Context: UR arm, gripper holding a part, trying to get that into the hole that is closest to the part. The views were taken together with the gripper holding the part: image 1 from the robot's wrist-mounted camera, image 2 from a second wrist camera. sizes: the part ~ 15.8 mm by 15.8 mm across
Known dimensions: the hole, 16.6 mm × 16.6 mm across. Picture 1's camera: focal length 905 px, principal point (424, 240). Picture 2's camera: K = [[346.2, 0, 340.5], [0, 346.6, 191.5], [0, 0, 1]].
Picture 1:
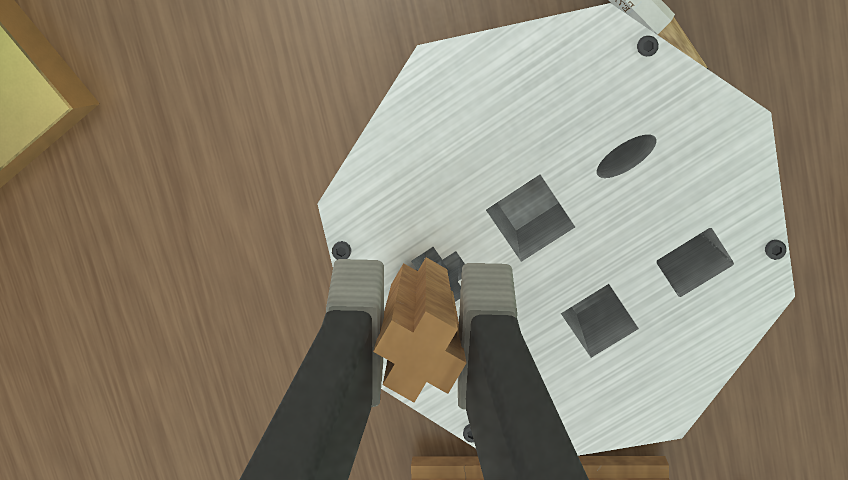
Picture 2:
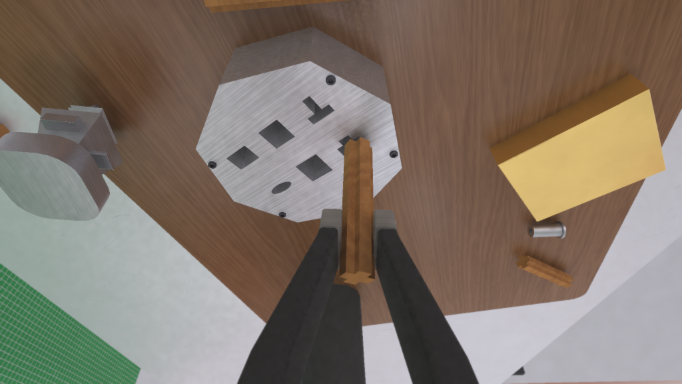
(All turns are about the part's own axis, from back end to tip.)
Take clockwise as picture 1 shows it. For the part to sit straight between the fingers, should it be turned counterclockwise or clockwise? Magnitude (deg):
counterclockwise, 28°
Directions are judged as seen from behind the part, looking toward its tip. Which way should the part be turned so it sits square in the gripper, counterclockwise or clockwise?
counterclockwise
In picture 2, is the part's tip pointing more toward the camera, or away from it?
away
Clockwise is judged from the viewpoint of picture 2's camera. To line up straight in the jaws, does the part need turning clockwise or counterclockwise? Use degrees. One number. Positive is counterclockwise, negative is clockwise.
+28
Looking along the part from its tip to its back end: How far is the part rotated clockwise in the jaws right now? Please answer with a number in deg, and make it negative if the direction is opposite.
-28
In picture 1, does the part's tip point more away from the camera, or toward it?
away
